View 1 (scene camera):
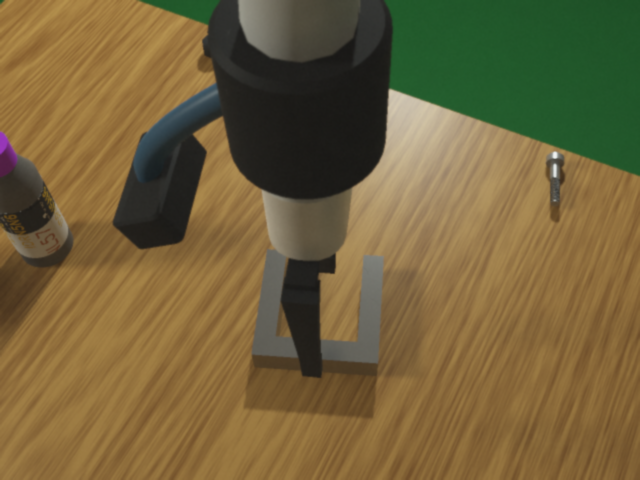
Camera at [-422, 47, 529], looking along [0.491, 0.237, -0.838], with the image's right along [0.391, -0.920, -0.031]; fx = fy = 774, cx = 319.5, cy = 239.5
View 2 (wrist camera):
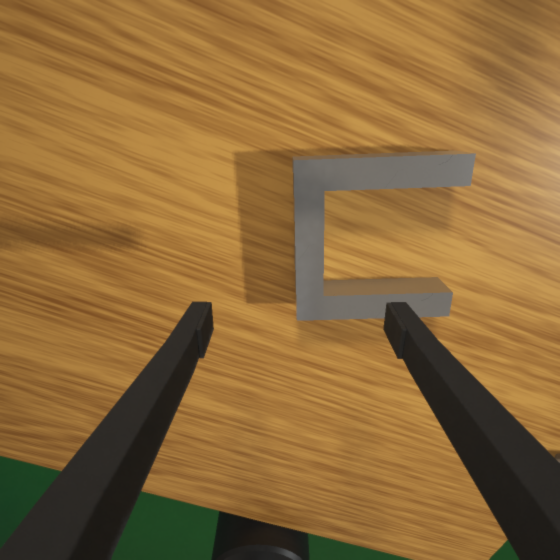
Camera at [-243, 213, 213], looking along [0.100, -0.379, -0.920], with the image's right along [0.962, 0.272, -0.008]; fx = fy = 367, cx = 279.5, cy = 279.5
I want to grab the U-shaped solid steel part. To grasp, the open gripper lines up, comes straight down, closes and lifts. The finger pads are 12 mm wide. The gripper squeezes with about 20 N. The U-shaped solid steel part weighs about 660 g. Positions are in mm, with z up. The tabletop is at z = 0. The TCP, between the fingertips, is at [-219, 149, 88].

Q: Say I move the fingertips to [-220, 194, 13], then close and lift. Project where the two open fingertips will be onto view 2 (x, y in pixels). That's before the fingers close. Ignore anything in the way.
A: [253, 173] and [378, 173]

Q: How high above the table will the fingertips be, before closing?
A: 13 mm

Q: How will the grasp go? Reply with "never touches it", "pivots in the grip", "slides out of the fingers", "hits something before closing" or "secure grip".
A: hits something before closing

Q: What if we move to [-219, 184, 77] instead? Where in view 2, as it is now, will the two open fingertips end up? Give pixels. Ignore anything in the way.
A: [235, 220] and [411, 220]

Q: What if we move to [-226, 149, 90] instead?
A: [192, 312] and [366, 312]

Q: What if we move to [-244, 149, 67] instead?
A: [164, 277] and [317, 278]

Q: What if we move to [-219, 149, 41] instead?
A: [227, 269] and [358, 269]

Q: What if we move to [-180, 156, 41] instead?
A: [306, 277] and [437, 277]

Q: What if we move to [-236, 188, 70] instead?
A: [198, 196] and [369, 196]

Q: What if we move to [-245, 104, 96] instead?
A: [123, 404] and [286, 404]

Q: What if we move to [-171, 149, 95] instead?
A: [332, 354] and [506, 354]
